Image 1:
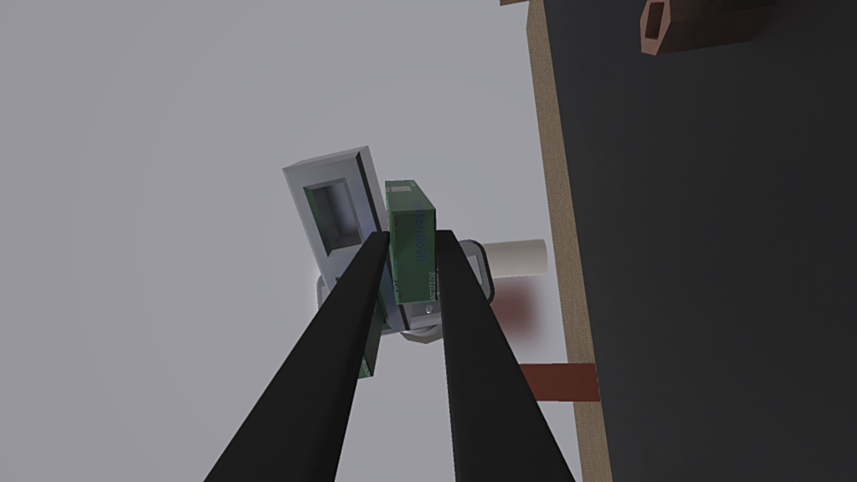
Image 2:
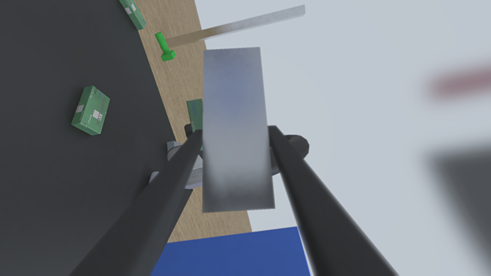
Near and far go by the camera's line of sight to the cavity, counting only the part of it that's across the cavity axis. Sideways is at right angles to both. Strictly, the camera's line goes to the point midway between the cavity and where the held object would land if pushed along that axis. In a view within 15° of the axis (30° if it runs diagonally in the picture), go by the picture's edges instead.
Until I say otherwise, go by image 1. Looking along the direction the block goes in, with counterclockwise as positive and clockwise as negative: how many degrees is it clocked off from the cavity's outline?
-11.2°

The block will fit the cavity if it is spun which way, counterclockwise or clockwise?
counterclockwise

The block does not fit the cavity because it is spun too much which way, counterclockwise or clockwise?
clockwise

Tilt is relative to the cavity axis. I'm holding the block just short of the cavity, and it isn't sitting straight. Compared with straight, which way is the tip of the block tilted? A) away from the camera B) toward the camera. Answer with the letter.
A

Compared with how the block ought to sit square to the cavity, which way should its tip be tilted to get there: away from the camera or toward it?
Toward it

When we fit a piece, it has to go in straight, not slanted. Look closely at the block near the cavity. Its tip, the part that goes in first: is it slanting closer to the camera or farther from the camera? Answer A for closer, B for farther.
B

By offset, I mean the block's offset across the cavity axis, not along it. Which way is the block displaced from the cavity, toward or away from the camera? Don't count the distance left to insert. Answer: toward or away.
toward

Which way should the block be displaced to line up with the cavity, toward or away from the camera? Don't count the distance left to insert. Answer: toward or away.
away

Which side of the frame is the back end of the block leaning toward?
Right

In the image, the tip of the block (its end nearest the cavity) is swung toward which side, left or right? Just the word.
left

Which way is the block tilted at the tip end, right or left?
Left

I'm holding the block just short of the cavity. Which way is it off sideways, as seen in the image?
Right.
